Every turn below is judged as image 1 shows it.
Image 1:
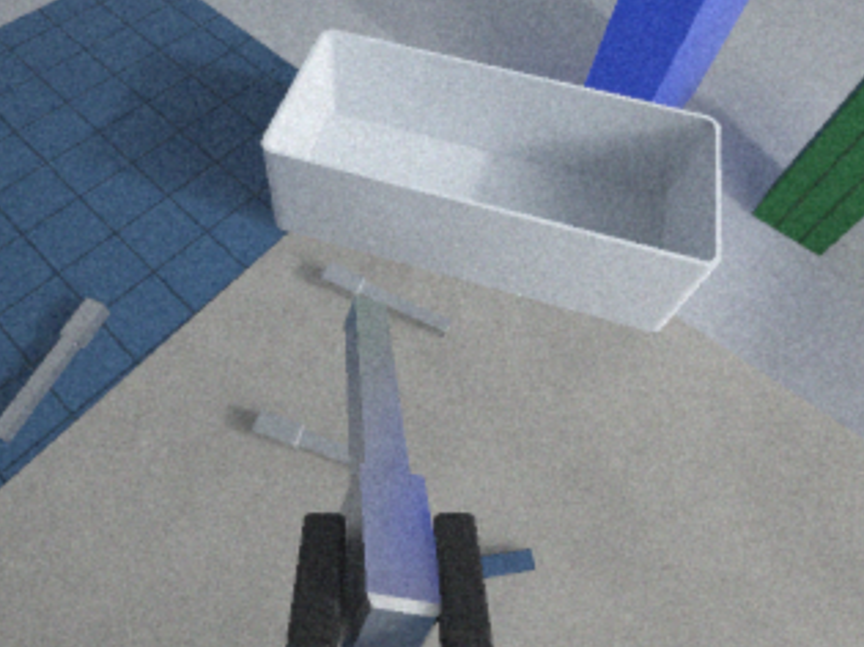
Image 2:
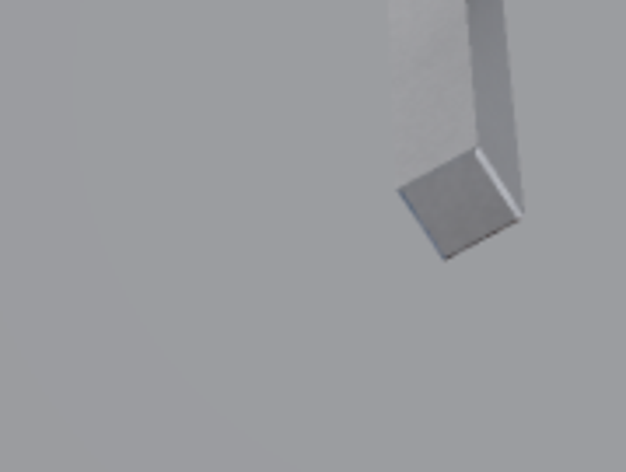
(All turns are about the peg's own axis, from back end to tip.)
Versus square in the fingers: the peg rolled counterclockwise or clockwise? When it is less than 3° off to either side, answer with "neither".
Clockwise
